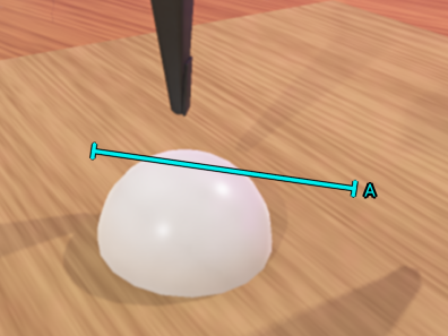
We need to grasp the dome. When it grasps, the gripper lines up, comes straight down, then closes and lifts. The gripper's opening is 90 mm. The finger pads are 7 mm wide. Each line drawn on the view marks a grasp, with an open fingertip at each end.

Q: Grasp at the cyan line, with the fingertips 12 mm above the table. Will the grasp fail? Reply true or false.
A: true
